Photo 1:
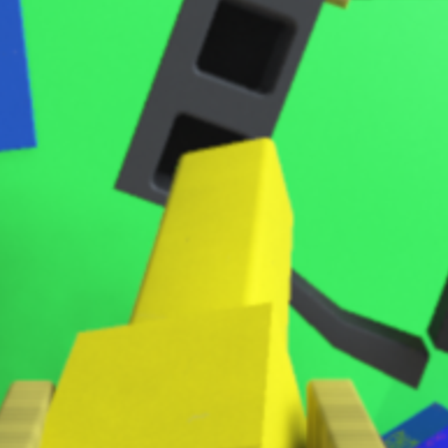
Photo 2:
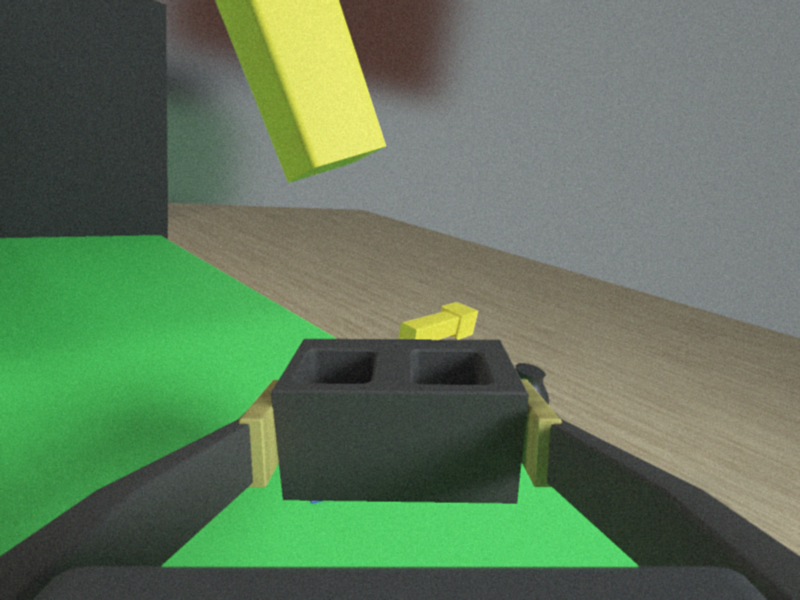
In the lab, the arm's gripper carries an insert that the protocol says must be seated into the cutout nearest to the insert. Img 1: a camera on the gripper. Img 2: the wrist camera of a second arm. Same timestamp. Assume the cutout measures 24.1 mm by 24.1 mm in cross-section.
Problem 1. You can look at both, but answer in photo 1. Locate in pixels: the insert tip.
[236, 189]
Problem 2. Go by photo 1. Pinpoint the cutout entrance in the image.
[201, 162]
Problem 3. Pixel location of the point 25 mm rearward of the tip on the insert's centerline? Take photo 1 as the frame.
[227, 240]
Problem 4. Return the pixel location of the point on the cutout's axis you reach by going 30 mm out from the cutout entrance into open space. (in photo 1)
[204, 175]
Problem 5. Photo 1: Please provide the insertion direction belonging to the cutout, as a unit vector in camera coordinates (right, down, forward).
[0.01, -0.11, 0.99]
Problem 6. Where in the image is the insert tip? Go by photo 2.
[335, 165]
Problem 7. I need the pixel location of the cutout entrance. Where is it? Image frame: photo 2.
[337, 364]
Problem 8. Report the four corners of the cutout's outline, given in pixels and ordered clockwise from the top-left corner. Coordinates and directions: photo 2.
[309, 348], [376, 349], [370, 382], [291, 382]
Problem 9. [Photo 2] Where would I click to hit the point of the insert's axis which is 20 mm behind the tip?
[307, 88]
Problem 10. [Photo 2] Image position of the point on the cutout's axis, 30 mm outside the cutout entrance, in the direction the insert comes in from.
[332, 277]
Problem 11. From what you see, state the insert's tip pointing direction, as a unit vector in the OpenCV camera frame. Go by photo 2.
[0.32, 0.91, 0.26]
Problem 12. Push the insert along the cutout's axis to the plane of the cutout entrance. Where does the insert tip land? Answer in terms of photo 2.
[345, 372]
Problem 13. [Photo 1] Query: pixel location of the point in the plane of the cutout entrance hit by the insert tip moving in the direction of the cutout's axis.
[222, 157]
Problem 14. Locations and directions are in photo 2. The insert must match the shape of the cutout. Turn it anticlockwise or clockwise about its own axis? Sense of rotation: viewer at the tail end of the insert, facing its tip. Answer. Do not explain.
clockwise
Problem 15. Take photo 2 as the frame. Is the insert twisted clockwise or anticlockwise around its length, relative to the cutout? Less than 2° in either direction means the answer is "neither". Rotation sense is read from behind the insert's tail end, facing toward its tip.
anticlockwise
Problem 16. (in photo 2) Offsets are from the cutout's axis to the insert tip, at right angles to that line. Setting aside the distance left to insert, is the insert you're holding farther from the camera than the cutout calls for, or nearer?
Nearer
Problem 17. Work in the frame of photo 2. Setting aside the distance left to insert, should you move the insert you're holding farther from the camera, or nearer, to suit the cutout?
Farther
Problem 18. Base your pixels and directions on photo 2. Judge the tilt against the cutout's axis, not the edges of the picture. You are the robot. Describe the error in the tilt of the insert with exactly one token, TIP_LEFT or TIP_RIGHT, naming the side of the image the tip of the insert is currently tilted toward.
TIP_RIGHT
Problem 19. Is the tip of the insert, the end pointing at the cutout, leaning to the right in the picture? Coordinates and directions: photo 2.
Yes
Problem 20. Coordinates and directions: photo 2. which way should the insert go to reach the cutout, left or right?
left
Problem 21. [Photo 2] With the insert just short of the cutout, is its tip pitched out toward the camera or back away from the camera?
Out toward the camera
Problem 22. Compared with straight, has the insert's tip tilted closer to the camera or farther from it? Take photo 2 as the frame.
Closer to the camera.
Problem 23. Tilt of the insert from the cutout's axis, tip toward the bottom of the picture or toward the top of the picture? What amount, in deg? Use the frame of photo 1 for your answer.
16.8° up
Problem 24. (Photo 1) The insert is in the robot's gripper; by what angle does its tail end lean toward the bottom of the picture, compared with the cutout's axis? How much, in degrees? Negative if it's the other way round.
16.8
